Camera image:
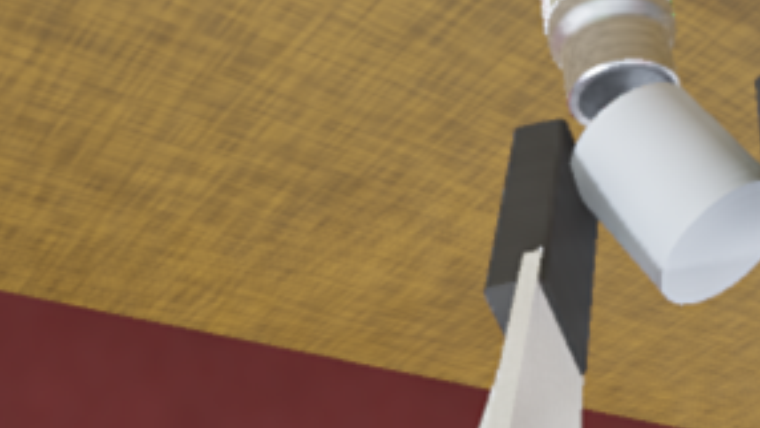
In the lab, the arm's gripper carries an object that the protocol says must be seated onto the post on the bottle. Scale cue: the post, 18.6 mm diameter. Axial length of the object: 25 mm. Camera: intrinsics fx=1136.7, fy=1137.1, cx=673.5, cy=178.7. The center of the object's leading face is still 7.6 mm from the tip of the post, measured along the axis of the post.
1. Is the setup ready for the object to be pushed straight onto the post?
No. Tilt the object's rear end 27° to the left and 4° away from the viewer, pivoting on its leading end. Move the object 2 mm toward the viewer. Then guide it straight on.
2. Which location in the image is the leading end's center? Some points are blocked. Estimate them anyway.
[631, 143]
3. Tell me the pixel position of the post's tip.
[624, 98]
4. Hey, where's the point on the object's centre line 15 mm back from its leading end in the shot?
[686, 201]
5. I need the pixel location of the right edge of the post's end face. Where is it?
[680, 88]
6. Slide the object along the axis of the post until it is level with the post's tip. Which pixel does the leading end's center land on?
[625, 106]
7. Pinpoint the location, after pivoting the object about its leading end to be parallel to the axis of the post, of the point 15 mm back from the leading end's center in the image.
[646, 221]
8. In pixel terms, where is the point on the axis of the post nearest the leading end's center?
[631, 135]
